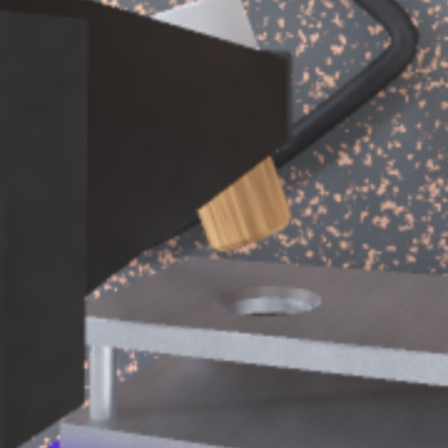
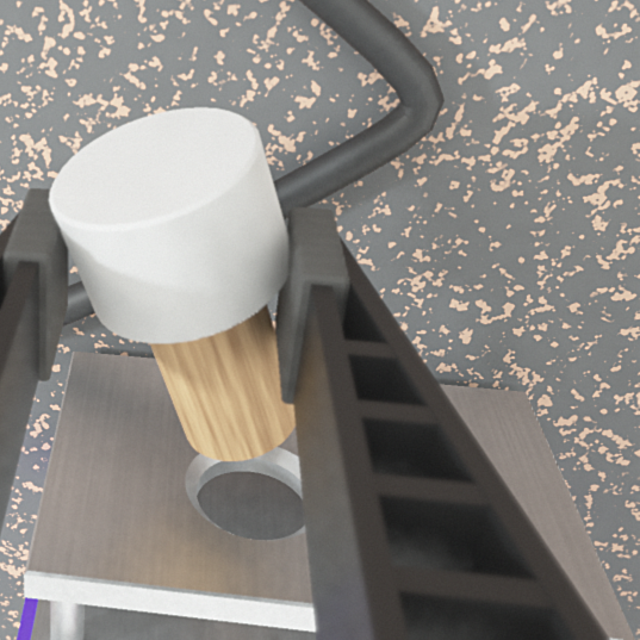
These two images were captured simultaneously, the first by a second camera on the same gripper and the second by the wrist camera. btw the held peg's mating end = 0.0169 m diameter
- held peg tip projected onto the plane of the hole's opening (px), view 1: (253, 298)
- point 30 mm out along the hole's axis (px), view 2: (277, 324)
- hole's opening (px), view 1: (267, 300)
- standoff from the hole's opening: 12.0 mm
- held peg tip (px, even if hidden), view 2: (243, 423)
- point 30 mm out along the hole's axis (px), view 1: (268, 146)
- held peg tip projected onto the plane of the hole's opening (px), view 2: (235, 485)
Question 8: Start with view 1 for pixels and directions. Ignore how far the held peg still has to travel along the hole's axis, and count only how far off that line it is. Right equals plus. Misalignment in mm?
-2.7 mm
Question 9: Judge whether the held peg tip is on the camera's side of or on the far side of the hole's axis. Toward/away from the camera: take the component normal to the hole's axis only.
far side
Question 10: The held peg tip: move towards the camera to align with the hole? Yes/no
yes
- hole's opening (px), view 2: (254, 487)
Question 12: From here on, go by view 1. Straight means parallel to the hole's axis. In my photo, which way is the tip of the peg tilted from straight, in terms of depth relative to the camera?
Toward the camera
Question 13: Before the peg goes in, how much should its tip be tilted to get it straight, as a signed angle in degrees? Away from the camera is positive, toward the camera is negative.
+2.6°
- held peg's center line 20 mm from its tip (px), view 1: (219, 142)
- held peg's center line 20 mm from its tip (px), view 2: (207, 321)
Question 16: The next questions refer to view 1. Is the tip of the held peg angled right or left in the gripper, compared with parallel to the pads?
right
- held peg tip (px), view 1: (254, 237)
